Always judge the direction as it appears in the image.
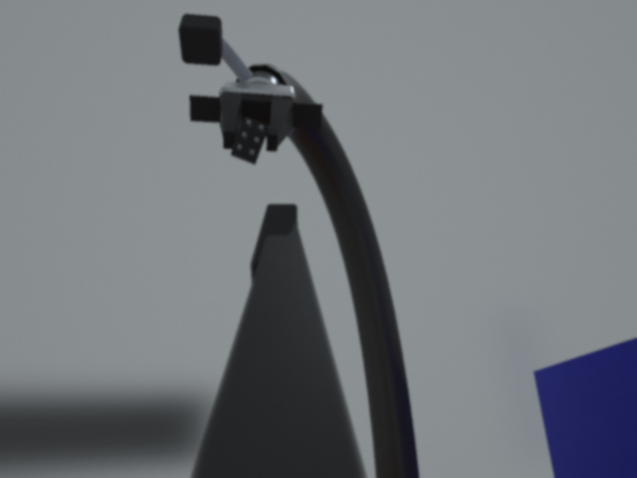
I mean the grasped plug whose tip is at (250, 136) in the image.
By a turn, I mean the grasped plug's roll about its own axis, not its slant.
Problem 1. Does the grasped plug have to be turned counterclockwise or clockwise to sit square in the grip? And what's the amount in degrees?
18.4 degrees counterclockwise

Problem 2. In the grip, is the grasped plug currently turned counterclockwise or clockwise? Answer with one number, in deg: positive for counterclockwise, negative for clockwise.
-18.4
